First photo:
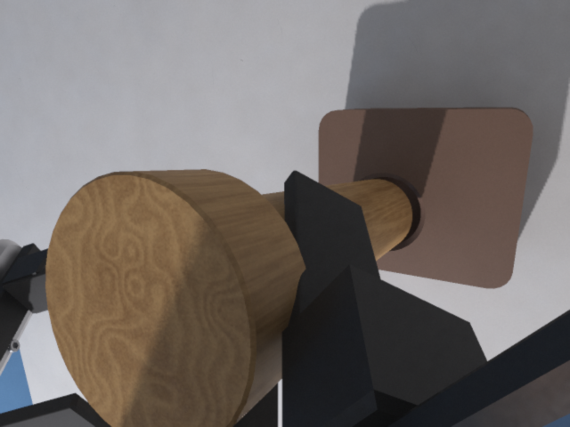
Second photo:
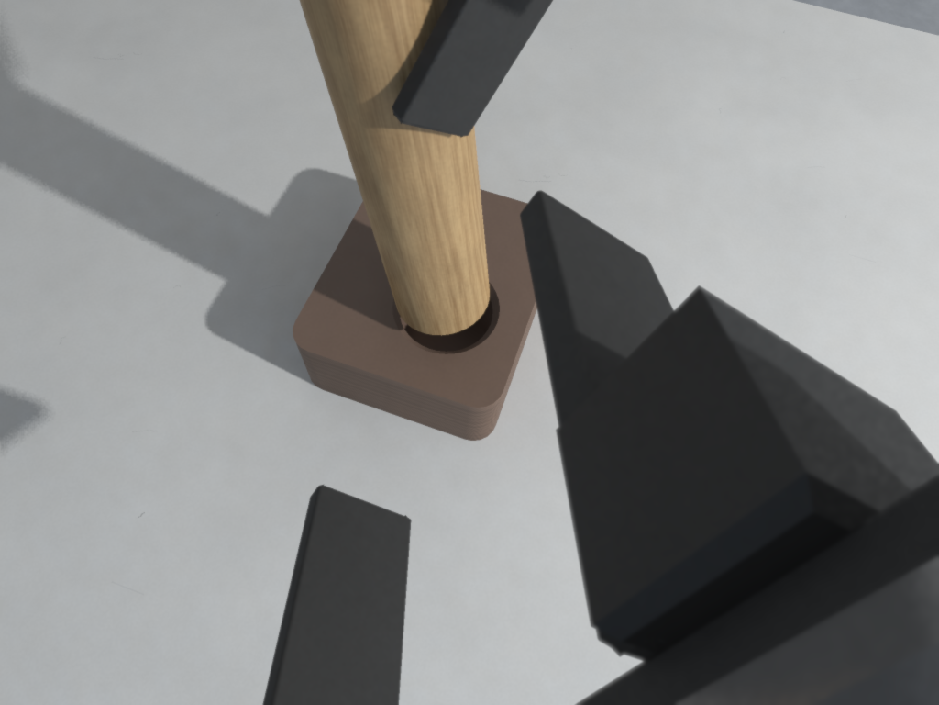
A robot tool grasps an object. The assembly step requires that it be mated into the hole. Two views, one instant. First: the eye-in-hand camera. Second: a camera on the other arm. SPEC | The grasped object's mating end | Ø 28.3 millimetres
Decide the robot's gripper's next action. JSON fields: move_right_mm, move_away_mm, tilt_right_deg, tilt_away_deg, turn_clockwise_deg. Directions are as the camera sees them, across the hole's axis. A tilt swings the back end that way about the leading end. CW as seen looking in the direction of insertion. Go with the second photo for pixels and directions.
{"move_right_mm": 1.2, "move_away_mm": 0.6, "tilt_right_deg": 7, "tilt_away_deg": -3, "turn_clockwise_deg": 0}
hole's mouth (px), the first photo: (383, 212)
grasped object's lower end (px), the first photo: (375, 214)
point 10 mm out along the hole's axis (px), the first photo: (376, 219)
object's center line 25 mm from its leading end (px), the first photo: (355, 223)
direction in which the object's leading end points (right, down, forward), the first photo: [0.46, -0.13, 0.88]
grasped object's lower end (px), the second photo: (442, 295)
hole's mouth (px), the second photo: (446, 306)
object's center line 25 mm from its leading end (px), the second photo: (431, 240)
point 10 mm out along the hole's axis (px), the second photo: (446, 288)
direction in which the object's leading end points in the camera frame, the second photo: [0.08, 0.51, 0.86]
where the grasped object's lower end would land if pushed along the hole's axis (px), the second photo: (442, 308)
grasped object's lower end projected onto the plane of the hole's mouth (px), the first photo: (381, 210)
